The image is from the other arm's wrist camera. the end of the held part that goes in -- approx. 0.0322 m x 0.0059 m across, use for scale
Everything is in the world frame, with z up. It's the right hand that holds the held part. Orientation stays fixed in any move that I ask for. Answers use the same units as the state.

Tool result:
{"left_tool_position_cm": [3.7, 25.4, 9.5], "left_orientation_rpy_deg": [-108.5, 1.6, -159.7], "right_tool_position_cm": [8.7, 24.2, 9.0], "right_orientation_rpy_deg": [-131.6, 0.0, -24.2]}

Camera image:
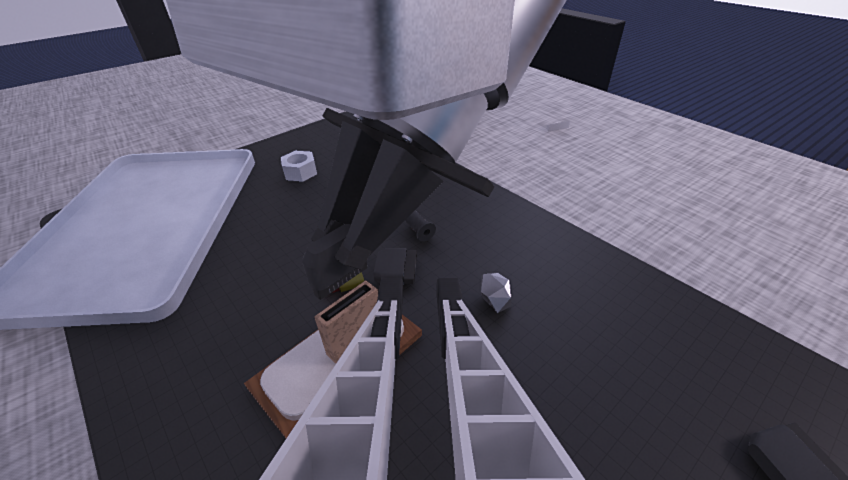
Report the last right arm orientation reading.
[-131.6, 0.0, -24.2]

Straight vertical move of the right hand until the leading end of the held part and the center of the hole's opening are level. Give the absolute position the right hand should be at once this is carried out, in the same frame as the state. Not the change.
[8.7, 24.2, 7.3]

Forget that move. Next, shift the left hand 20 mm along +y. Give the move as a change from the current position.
[0.0, 2.0, 0.0]
